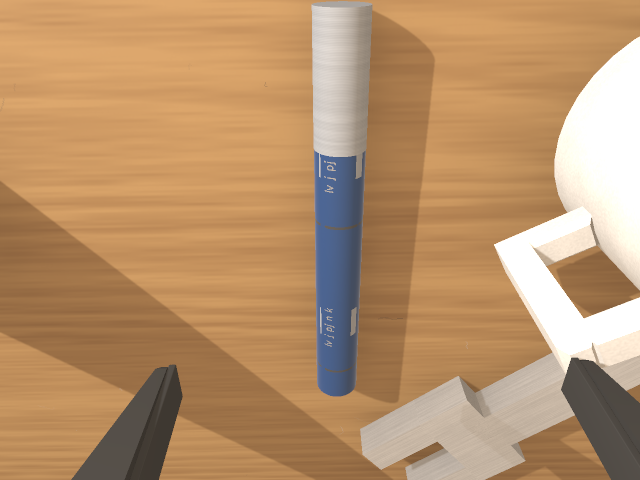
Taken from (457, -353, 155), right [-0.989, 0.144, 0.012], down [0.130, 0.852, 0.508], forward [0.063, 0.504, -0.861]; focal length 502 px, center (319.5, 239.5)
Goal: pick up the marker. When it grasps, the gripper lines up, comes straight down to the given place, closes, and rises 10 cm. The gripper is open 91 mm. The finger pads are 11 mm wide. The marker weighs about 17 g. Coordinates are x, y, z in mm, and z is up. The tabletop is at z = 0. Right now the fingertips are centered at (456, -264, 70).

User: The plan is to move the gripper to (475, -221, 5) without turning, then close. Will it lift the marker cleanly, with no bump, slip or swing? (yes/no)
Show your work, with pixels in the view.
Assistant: Open fingertips: (201, 338) and (432, 334)
Their height above the table: 5 mm
Way in: clear.
The fingers overlap it by 12 mm from their tips.
Width at the pads: 16 mm
Once gripped, the pads press on it about 5° from head-on.
Weight: about 17 g
Center of mass: (338, 231), 50 mm horizontally from the middle of where it's gripped
The pads can hold that.
Answer: yes
